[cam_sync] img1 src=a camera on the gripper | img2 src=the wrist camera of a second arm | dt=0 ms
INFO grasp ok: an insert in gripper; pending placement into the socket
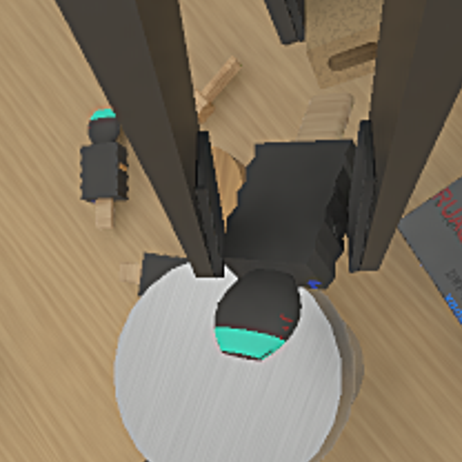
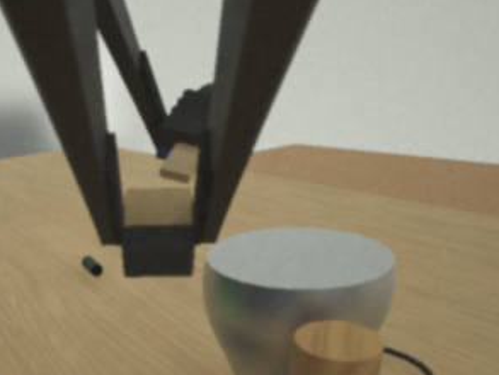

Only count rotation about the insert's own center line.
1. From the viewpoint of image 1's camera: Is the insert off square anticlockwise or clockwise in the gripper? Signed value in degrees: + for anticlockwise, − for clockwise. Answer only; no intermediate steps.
24
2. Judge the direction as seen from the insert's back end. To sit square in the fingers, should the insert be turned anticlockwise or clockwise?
clockwise
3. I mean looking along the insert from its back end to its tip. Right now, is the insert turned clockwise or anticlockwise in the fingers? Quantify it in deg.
anticlockwise, 24°
